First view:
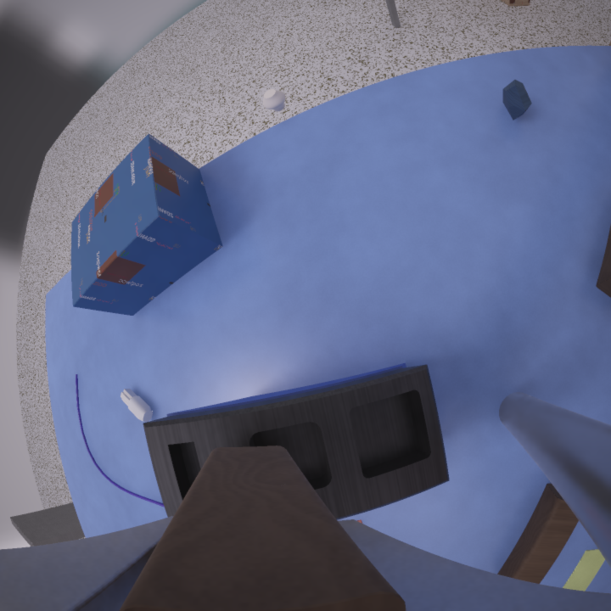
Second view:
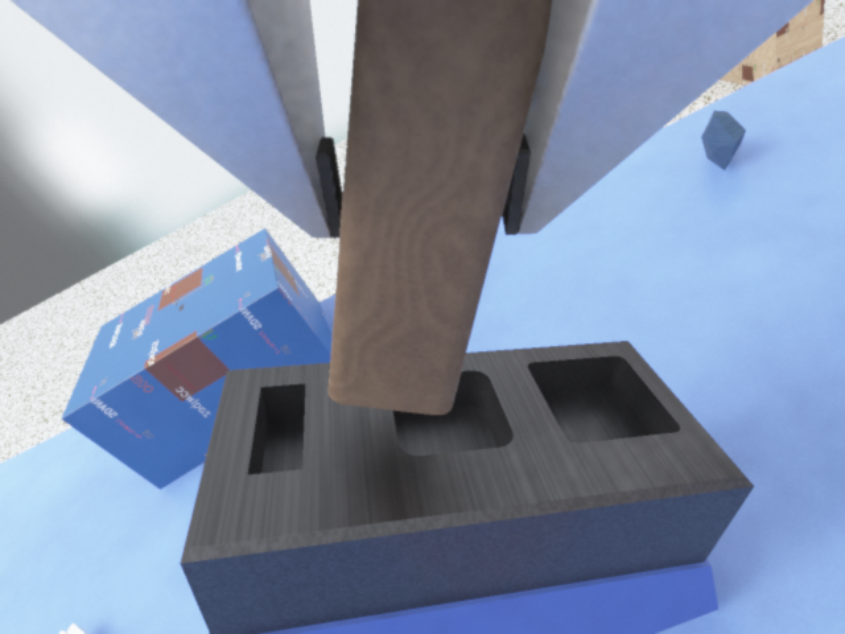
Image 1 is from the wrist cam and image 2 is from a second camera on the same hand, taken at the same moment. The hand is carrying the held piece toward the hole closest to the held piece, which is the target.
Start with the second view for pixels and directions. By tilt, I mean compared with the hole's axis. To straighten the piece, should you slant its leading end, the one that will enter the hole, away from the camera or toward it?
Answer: away

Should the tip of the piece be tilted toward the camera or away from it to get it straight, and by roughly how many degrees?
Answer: Away from the camera, 2°

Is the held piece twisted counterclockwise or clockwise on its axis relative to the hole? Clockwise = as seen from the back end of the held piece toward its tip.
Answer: Clockwise

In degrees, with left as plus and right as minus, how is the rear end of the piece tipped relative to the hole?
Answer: -7°

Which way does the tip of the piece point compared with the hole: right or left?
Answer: Left

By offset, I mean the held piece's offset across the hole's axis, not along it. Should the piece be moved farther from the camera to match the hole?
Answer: Yes

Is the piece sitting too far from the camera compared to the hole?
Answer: No

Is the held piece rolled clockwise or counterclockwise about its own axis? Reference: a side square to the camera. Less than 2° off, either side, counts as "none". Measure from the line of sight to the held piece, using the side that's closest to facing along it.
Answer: Counterclockwise

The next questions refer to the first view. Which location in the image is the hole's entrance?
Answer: (290, 461)

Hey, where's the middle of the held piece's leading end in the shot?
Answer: (251, 483)

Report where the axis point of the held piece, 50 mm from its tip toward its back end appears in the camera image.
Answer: (258, 578)

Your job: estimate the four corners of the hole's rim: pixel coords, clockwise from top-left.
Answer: (247, 434), (318, 419), (333, 485), (263, 499)

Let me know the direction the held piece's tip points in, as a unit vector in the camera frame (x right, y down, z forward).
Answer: [-0.19, 0.27, 0.94]

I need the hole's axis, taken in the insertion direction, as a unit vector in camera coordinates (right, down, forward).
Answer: [-0.07, 0.25, 0.97]

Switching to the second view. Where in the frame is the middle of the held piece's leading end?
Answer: (392, 369)

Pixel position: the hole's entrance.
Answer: (448, 408)

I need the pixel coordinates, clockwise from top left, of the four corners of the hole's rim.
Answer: (387, 377), (485, 369), (518, 445), (400, 458)

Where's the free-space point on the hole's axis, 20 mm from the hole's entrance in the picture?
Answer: (455, 336)

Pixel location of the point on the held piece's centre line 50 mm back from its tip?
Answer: (435, 108)

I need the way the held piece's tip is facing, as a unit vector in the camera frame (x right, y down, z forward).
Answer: [-0.16, 0.83, 0.53]

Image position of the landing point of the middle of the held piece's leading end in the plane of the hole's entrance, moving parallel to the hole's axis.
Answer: (392, 417)

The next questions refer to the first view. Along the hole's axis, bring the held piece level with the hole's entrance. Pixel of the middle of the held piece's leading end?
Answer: (255, 471)

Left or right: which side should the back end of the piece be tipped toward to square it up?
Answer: Left

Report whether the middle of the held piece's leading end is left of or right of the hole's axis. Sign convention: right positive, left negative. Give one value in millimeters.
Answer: -12

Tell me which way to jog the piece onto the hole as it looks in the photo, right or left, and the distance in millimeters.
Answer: Right, 12 millimeters

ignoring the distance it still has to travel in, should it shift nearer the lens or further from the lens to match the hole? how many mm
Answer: nearer the lens, 5 mm

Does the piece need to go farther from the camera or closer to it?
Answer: Closer to the camera, by 5 mm.
